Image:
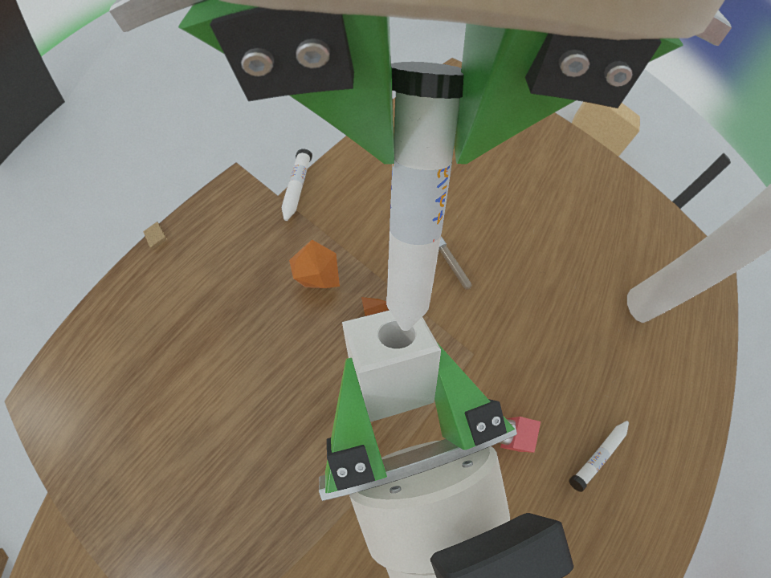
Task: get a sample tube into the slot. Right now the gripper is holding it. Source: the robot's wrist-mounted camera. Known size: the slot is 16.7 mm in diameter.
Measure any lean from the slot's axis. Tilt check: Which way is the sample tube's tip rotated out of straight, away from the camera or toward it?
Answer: The tip is rotated 4.5° away from the camera.

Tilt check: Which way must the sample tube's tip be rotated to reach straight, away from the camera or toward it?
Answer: The tip must be rotated 4.5° toward the camera.

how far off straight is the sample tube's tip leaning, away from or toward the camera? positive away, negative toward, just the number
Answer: +4.5°

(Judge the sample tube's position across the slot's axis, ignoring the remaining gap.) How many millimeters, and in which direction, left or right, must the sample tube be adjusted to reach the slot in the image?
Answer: 4 mm, left

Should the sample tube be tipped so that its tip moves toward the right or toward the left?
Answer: Its tip should move toward the right.

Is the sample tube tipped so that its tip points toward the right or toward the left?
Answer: Its tip points toward the left.

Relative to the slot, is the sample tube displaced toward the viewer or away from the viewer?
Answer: Toward the viewer

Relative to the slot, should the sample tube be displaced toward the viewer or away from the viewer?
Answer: Away from the viewer
